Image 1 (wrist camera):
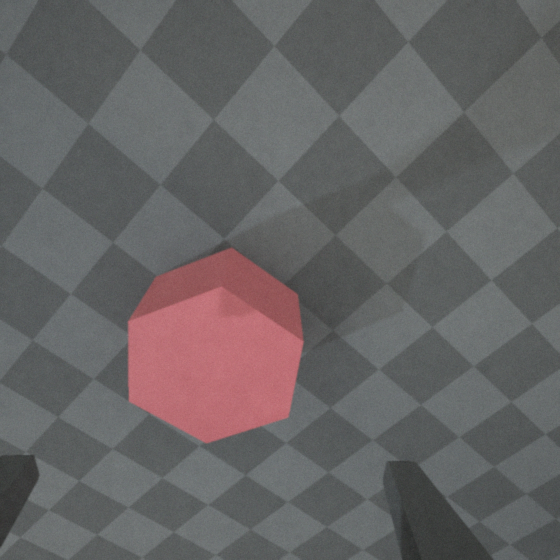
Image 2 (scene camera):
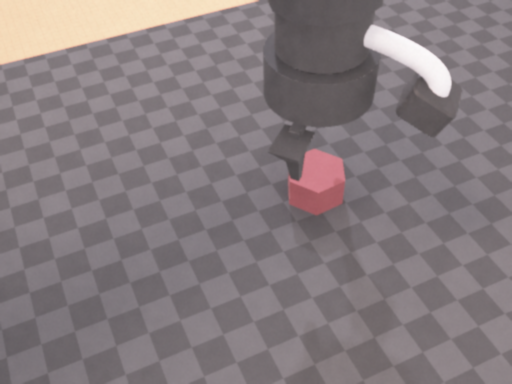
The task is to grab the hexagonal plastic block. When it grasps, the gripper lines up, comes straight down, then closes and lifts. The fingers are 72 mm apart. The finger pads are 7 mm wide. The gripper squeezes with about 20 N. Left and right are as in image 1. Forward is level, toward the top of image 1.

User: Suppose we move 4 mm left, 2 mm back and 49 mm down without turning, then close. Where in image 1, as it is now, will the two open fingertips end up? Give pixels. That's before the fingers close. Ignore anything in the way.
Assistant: (104, 342) and (332, 348)

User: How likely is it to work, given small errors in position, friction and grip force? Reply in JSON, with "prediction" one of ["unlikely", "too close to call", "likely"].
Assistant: {"prediction": "likely"}

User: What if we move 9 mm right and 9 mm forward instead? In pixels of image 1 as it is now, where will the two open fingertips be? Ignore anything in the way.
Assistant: (72, 432) and (433, 439)

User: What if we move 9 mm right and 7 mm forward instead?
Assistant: (73, 438) and (432, 445)

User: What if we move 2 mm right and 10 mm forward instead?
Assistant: (35, 428) and (400, 434)
